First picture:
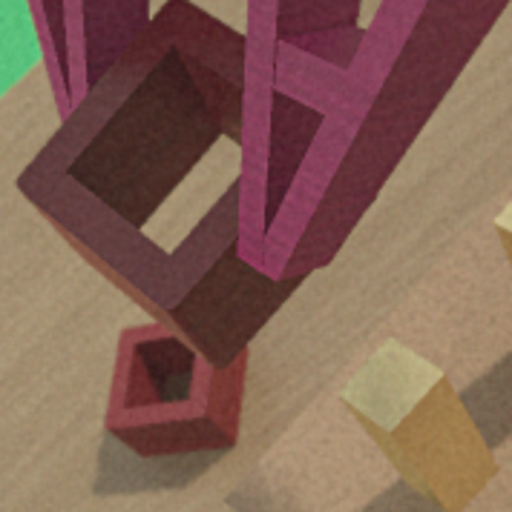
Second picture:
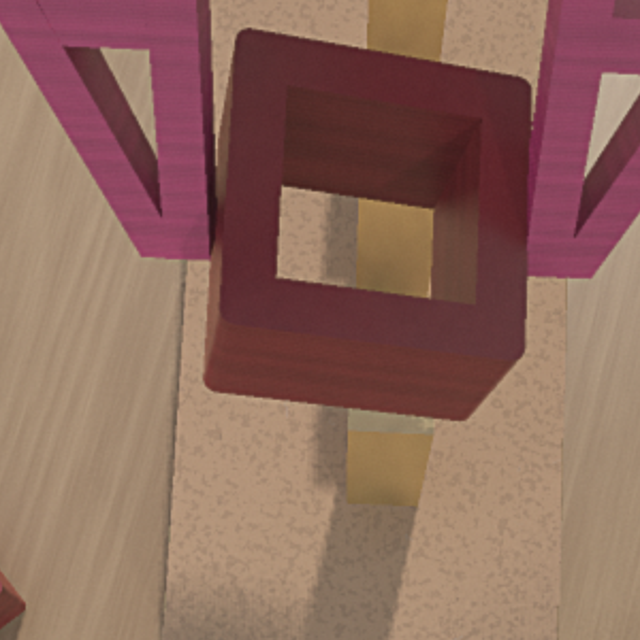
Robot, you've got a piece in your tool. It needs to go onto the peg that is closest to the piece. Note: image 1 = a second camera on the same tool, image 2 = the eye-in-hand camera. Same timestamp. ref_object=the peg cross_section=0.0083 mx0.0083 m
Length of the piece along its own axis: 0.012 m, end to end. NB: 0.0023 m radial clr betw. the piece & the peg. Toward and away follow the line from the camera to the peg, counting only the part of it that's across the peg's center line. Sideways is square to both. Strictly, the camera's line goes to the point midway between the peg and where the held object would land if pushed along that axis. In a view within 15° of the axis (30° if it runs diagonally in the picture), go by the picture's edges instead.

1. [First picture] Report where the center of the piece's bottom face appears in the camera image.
[222, 226]

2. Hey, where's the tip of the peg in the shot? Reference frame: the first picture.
[389, 383]

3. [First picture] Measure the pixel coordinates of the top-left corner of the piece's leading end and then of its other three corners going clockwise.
[222, 86], [384, 193], [221, 376], [77, 255]

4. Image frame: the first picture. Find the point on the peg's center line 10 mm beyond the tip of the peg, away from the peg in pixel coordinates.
[356, 335]

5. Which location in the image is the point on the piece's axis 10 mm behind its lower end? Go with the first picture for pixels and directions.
[180, 159]

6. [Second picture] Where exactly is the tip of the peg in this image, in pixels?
[392, 391]

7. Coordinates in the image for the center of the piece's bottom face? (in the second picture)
[345, 279]

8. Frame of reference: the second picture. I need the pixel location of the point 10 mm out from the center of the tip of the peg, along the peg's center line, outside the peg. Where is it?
[397, 348]

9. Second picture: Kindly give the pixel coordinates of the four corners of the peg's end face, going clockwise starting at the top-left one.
[351, 348], [437, 352], [433, 434], [347, 430]

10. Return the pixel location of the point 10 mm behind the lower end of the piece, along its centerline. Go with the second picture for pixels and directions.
[375, 209]

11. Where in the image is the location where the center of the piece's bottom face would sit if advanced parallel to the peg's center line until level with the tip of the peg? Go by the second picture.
[344, 418]

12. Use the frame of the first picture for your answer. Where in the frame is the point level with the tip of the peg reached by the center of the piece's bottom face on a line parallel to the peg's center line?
[342, 384]

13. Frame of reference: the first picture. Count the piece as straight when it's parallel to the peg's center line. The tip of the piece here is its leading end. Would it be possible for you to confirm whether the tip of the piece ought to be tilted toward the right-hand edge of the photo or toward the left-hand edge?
It ought to be tilted toward the right-hand edge.

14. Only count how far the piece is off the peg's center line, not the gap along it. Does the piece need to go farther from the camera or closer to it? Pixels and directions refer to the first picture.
Closer to the camera, by 4 mm.

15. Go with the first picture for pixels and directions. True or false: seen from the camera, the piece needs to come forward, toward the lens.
True

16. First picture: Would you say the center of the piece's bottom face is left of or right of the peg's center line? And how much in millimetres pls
4 mm left

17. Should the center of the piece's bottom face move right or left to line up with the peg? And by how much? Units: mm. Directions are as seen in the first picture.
4 mm right

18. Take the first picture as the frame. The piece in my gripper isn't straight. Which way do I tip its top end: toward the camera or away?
Away from the camera.
